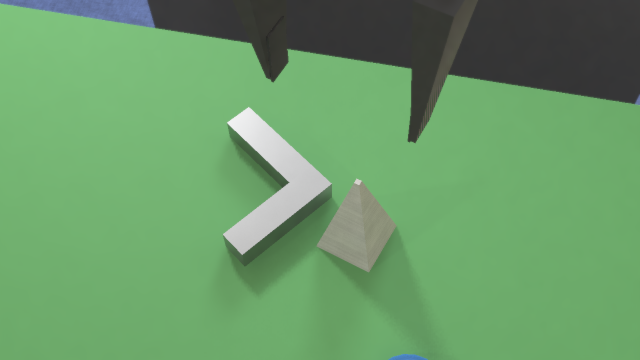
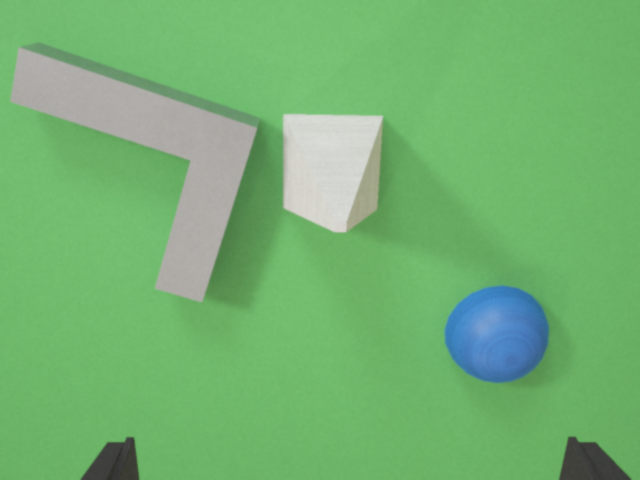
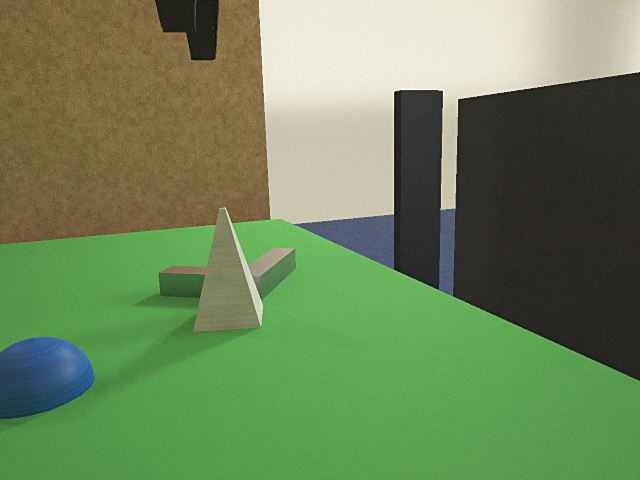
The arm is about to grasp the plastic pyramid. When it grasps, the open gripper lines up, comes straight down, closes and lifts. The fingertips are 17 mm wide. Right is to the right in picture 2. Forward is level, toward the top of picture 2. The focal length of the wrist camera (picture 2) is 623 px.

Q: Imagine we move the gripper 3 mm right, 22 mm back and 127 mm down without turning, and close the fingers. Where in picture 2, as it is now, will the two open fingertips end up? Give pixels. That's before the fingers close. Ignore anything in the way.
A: [230, 277] and [440, 279]

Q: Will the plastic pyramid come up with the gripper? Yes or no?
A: No
